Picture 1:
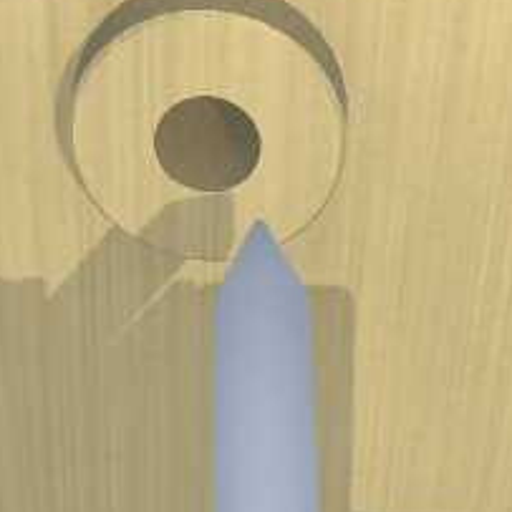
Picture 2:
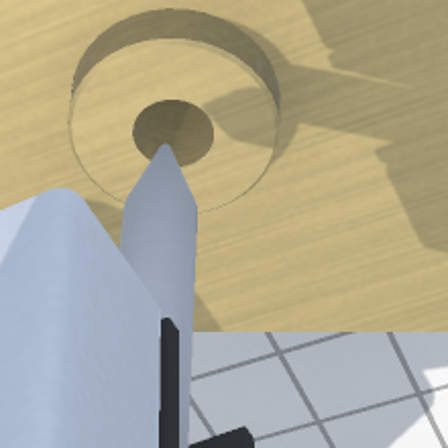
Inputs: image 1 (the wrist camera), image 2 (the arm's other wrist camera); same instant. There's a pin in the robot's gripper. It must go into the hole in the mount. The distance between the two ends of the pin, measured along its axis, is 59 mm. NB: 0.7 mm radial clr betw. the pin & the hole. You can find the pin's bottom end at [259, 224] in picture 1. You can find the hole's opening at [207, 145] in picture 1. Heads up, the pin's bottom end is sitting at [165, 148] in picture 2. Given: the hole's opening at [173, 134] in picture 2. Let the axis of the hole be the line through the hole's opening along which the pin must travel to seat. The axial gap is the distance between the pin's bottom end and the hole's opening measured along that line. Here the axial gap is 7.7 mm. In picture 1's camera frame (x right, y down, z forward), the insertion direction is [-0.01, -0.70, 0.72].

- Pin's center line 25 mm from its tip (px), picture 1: [264, 471]
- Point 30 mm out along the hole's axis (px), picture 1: [185, 413]
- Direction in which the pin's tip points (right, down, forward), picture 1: [-0.05, -0.71, 0.70]
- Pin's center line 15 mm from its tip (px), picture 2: [157, 258]
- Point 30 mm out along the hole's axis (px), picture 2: [158, 367]
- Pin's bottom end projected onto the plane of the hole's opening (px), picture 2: [169, 96]
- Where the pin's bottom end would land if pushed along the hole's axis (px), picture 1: [261, 165]

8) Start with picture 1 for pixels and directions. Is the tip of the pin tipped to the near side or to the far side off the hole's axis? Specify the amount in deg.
Near side, 1.0 deg

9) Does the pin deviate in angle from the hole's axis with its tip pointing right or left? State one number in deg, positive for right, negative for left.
-2.0

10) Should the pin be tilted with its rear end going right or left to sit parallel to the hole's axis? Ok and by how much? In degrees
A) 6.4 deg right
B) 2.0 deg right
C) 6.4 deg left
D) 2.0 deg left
D

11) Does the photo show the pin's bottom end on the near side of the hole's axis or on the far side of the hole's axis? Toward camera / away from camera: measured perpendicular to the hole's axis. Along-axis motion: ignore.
Far side

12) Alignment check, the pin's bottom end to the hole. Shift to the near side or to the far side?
Near side
